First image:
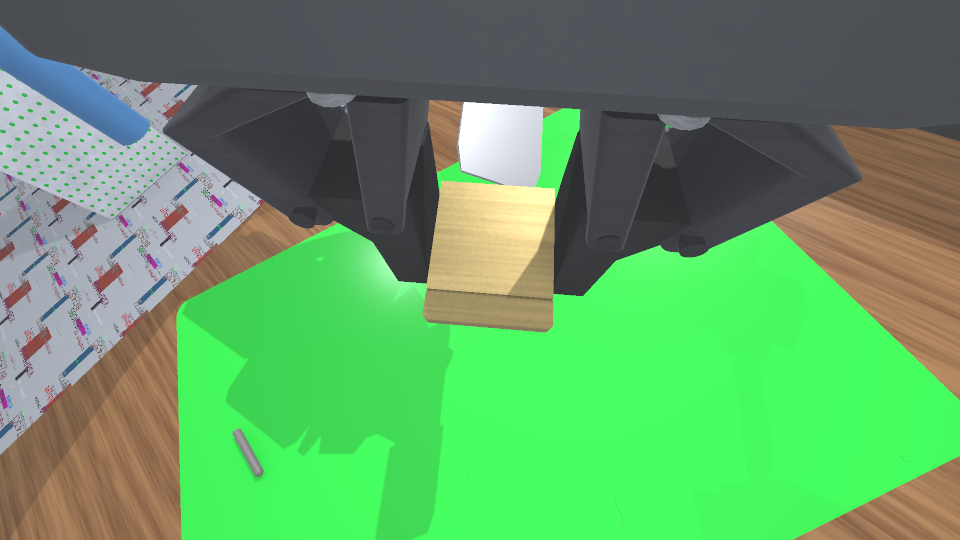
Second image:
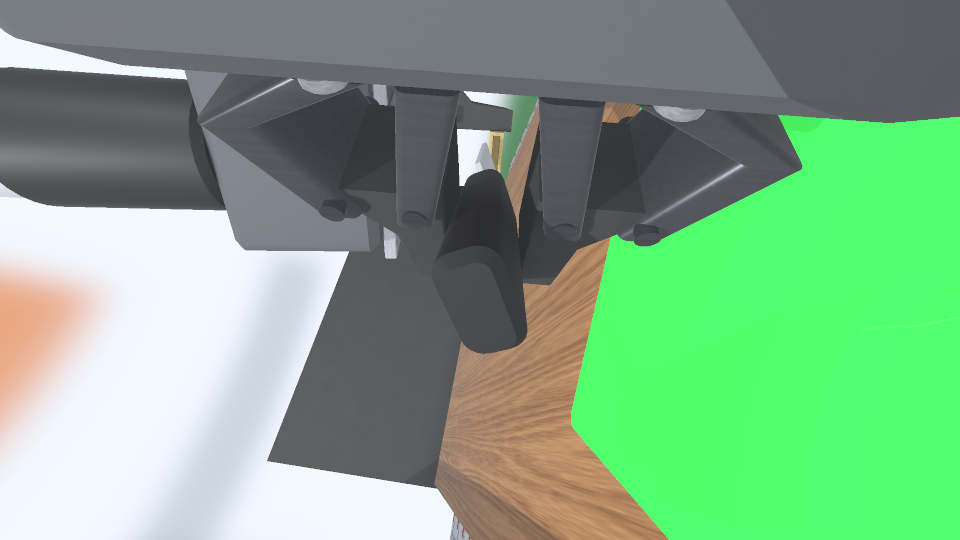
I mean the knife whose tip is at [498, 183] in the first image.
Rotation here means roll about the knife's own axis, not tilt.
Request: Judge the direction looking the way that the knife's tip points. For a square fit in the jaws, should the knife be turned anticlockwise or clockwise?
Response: Clockwise
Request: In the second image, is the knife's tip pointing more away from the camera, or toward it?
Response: Away
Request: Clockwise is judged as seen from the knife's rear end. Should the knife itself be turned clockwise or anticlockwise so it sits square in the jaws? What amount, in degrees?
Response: 23° clockwise
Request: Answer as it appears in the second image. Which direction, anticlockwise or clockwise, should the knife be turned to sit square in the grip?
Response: Clockwise
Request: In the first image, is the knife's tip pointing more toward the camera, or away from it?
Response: Toward
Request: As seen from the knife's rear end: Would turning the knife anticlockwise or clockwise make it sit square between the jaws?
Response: Clockwise
